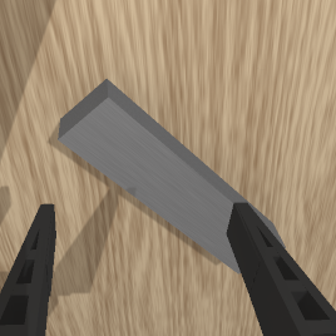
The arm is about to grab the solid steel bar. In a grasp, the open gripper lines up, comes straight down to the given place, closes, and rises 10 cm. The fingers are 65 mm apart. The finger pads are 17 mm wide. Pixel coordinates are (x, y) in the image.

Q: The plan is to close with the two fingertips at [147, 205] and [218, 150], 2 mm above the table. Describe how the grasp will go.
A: It's held firmly, and lifts cleanly.
